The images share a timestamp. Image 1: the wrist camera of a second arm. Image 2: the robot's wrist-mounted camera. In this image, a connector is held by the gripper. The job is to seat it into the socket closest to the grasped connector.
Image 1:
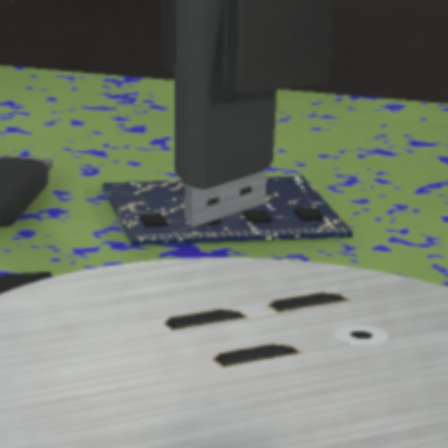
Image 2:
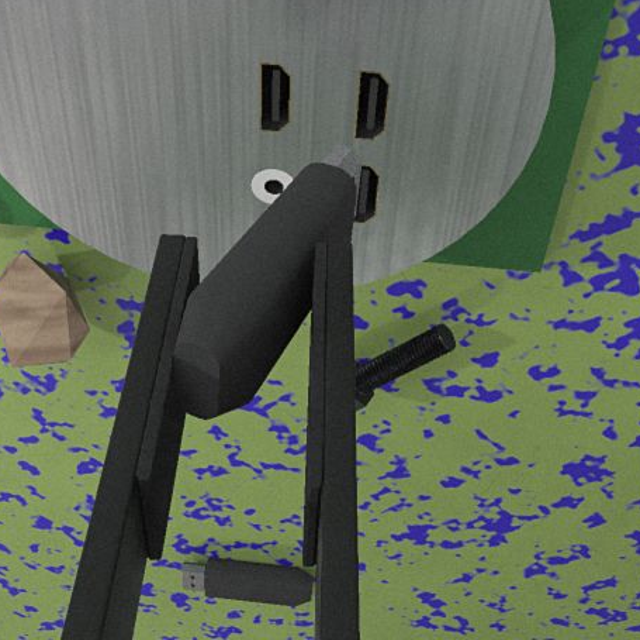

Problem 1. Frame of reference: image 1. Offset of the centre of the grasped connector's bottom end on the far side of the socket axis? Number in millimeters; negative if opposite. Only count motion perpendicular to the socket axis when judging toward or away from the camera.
-2.5
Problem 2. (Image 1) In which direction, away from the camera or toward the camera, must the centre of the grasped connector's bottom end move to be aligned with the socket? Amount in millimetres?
2.5 mm away
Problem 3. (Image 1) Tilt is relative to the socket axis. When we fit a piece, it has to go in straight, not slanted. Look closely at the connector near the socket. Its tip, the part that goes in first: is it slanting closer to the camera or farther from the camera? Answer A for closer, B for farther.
B
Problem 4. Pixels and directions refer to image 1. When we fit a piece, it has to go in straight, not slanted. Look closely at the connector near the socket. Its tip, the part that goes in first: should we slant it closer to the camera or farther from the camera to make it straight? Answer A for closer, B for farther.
A
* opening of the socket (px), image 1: (203, 318)
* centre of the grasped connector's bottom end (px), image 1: (222, 208)
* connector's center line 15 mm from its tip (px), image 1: (224, 136)
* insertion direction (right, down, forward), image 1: [0.00, 0.93, 0.36]
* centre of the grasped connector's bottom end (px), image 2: (346, 184)
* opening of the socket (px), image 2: (372, 106)
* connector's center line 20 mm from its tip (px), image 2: (298, 247)
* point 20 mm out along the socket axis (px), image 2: (368, 177)
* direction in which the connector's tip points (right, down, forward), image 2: [0.37, -0.35, 0.86]
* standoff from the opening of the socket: 21.2 mm
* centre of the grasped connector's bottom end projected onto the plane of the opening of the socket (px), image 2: (352, 109)
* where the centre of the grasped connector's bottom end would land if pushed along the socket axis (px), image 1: (217, 324)
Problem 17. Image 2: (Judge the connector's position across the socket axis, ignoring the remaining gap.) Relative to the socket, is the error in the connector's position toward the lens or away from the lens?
Away from the lens
